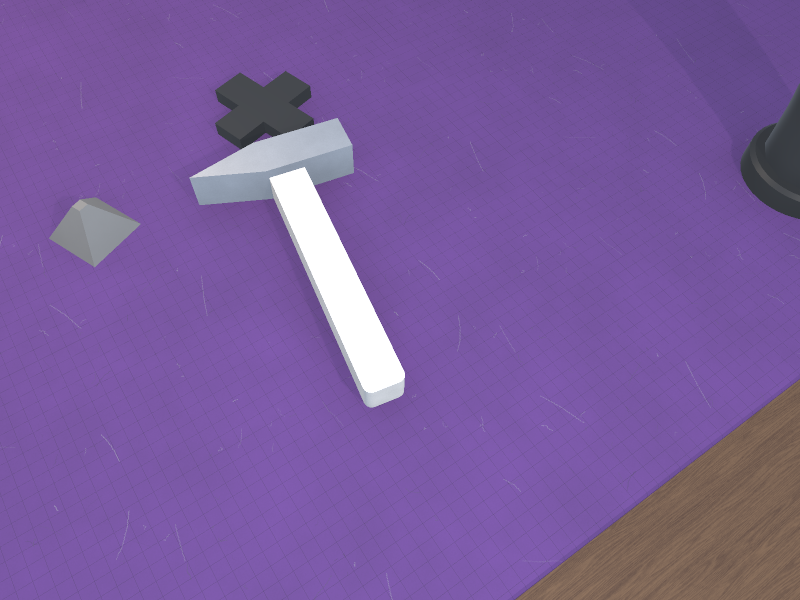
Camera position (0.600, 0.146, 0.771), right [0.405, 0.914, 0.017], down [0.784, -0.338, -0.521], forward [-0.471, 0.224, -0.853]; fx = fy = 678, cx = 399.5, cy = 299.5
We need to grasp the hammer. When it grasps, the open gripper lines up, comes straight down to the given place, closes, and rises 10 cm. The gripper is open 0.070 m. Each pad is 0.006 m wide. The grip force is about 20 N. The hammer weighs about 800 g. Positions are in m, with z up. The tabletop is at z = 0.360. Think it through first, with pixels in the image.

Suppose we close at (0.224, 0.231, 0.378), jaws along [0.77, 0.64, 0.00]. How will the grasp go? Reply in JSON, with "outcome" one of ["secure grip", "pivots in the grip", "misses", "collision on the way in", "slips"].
Open fingertips: (257, 133) and (335, 163)
Their height above the table: 0.018 m
Way in: a finger hits the hammer at (336, 149).
Answer: {"outcome": "collision on the way in"}
